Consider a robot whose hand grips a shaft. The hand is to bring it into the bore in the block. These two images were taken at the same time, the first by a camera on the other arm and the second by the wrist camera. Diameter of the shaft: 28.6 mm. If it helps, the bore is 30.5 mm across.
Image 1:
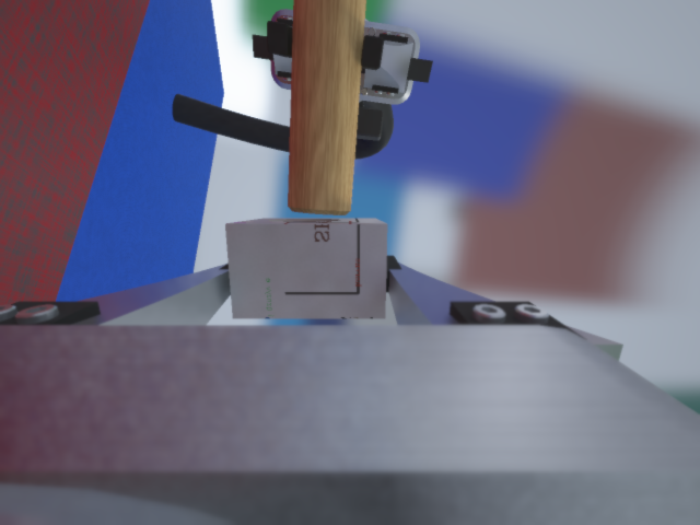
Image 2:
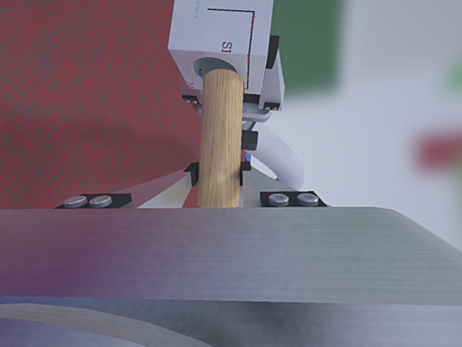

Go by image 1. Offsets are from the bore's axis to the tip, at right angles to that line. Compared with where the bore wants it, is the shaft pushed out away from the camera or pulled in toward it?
Pulled in
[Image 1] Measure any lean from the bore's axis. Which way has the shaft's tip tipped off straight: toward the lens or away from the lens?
Away from the lens, by 1.6°.
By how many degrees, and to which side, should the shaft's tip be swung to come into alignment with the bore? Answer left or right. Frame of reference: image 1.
4.1 degrees, right
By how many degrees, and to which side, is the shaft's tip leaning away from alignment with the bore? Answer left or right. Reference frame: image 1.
4.1 degrees, left
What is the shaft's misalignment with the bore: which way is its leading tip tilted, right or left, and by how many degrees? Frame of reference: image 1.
Left, 4.1 degrees
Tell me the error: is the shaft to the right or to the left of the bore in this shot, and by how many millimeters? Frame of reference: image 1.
To the right, 6.5 millimeters
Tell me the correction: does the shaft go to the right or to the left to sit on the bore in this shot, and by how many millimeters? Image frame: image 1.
To the left, 6.5 millimeters
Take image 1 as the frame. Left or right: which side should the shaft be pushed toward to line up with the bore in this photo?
left
